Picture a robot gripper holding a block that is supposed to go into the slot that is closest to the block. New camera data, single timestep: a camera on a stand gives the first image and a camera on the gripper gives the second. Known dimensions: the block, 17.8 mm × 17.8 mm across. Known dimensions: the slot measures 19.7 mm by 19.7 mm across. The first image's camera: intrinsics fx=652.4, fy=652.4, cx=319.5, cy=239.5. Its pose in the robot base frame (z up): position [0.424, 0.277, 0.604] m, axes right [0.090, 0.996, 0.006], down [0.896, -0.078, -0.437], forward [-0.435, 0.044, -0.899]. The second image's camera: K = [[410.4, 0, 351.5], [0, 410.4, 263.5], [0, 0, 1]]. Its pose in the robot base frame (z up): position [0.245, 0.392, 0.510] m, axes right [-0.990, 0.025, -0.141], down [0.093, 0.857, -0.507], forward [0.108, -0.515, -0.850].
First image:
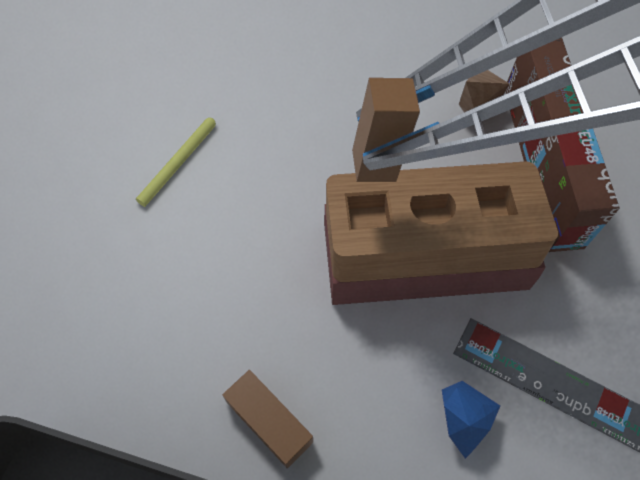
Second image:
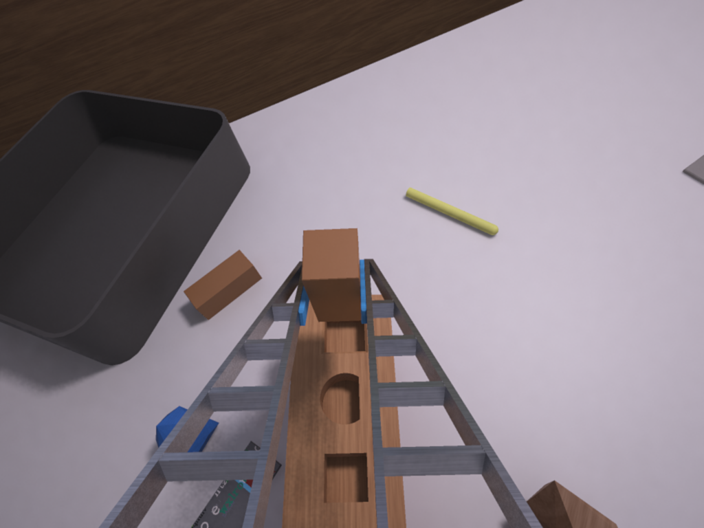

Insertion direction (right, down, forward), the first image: [0.00, 0.53, 0.85]
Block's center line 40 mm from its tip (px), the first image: (391, 103)
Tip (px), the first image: (373, 166)
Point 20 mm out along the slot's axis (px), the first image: (371, 185)
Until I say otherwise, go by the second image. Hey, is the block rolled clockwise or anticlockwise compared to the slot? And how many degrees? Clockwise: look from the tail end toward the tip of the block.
0.0 deg
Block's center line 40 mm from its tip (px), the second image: (331, 259)
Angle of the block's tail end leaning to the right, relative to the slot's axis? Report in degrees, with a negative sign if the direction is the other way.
-1.2
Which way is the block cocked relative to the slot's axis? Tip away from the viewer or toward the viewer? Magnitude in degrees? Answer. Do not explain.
Away, 6.2 deg
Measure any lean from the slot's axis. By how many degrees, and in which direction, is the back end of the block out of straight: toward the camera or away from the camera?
6.2°, toward the camera
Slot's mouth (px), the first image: (369, 209)
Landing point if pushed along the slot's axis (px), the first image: (369, 209)
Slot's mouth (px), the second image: (344, 331)
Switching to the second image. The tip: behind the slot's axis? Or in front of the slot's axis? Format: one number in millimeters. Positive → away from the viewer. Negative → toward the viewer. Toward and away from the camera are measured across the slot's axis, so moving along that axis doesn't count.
0
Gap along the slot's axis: 35 mm
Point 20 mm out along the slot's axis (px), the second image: (342, 314)
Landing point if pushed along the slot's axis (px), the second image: (344, 331)
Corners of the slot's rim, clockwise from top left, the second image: (324, 313), (363, 312), (365, 350), (324, 351)
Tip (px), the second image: (340, 300)
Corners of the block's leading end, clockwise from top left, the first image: (352, 150), (390, 150), (396, 182), (356, 182)
